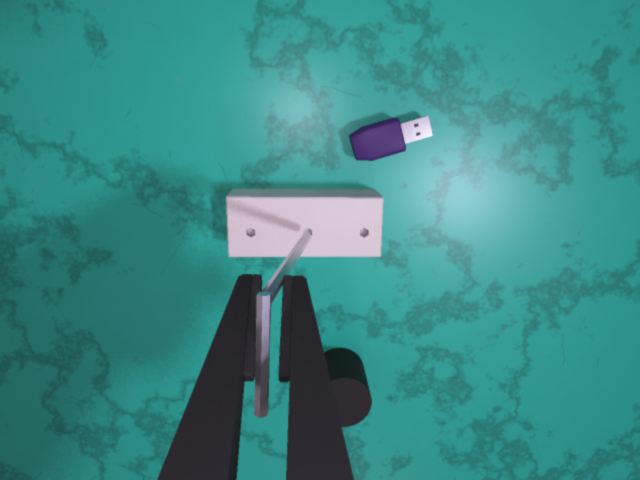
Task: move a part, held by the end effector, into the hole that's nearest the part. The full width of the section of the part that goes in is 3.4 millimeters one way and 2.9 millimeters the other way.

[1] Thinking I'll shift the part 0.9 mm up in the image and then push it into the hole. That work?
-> No. That move goes the wrong way. Swing the part's tail end 7.7° right and 3.7° down in the image, pivoting on its tip. Shift the part 0.9 mm down in the image. Then guide it straight in.
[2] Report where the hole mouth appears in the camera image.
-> (307, 232)
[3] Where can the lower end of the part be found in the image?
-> (307, 236)
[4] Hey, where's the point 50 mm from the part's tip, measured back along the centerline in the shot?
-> (285, 269)
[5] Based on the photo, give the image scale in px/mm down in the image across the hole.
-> 2.4
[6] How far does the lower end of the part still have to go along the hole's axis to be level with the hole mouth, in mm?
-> Can't tell exactly from nearly end-on: about 4 to 24 mm. A look from the side would help.
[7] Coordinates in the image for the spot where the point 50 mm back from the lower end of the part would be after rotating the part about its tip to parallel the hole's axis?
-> (309, 280)
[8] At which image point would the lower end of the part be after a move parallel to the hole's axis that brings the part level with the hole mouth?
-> (307, 230)
